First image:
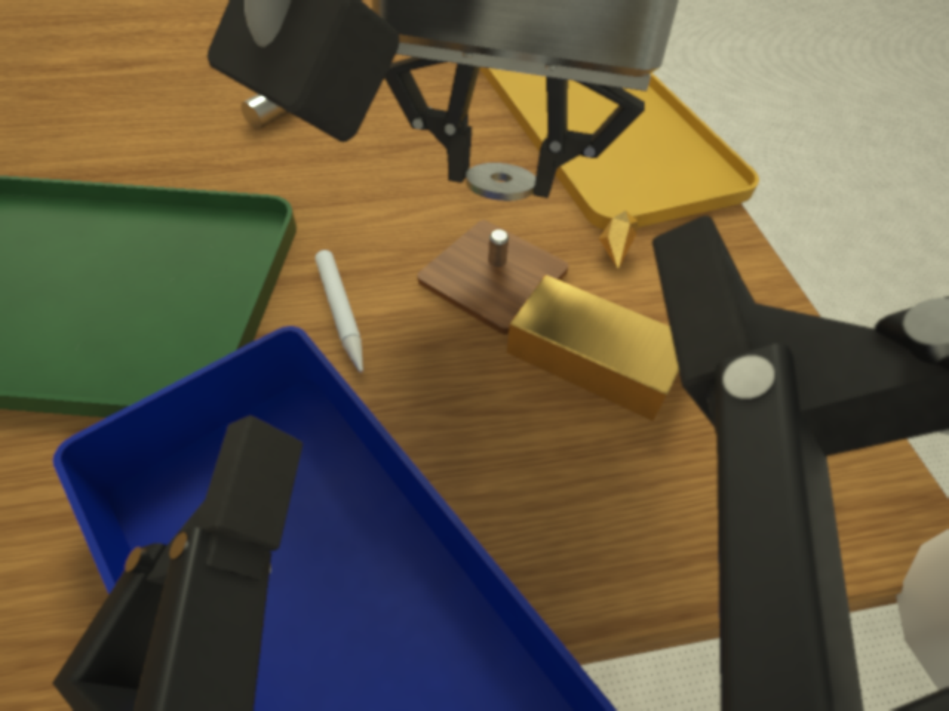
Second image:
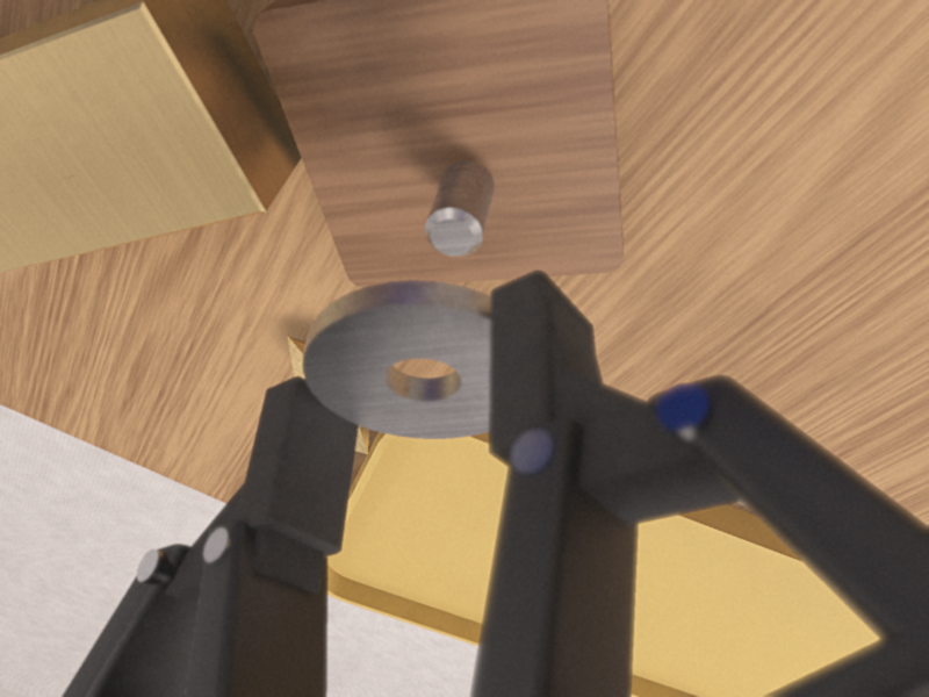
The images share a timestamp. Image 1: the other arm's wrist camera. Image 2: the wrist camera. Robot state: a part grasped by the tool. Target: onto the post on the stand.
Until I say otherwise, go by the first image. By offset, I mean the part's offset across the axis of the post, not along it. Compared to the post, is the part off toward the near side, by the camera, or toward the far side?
Toward the far side, 0.7 mm.
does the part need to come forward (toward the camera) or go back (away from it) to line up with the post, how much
forward, 0.7 mm
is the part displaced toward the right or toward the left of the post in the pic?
toward the left
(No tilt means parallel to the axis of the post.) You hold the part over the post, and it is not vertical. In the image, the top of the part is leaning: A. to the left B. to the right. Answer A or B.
B
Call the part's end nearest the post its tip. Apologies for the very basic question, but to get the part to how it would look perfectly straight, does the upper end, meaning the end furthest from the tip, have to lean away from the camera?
No
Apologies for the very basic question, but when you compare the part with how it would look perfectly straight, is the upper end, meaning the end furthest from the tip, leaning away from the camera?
Yes
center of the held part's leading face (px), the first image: (500, 185)
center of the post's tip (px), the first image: (499, 235)
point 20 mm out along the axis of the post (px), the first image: (501, 204)
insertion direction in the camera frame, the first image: [-0.03, 0.61, 0.80]
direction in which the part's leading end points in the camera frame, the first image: [-0.08, 0.76, 0.65]
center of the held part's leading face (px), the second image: (425, 357)
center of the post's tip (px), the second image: (452, 237)
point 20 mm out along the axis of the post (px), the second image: (430, 310)
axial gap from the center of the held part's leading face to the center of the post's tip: 30.7 mm
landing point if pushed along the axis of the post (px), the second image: (459, 236)
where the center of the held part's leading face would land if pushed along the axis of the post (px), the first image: (496, 234)
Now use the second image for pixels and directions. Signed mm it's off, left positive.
-1.2 mm
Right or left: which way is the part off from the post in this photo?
It's off to the right.
